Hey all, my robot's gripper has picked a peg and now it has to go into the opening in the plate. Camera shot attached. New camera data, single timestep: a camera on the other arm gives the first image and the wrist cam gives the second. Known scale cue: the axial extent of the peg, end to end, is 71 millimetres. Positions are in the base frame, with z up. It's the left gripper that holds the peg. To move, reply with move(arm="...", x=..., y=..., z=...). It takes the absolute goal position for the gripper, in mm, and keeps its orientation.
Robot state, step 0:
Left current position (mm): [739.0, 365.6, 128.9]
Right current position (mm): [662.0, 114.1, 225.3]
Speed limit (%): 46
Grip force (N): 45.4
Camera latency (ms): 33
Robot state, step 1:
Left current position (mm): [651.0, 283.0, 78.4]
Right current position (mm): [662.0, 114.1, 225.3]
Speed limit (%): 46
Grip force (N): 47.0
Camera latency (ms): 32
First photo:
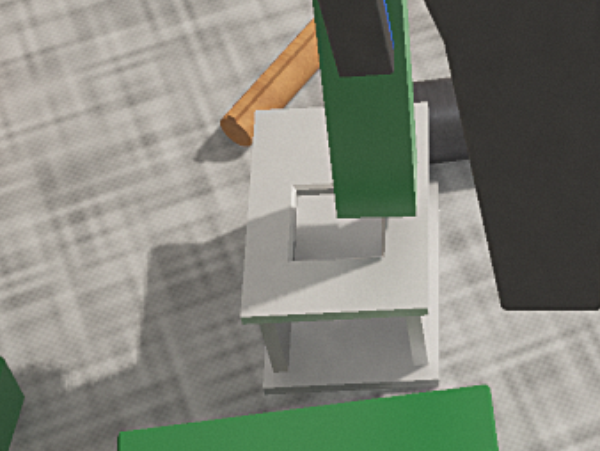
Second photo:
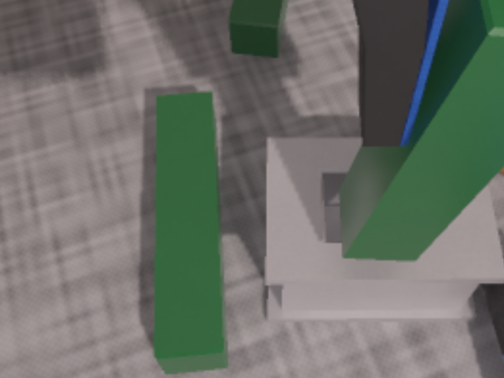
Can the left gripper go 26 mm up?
move(arm="left", x=651.0, y=283.0, z=104.4)
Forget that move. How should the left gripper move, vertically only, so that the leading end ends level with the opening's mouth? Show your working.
Now at [651.0, 283.0, 78.4]
Move by [0.0, 0.0, -6.9]
x: 651.0 + 0.0 = 651.0
y: 283.0 + 0.0 = 283.0
z: 78.4 - 6.9 = 71.5
=> move(arm="left", x=651.0, y=283.0, z=71.5)
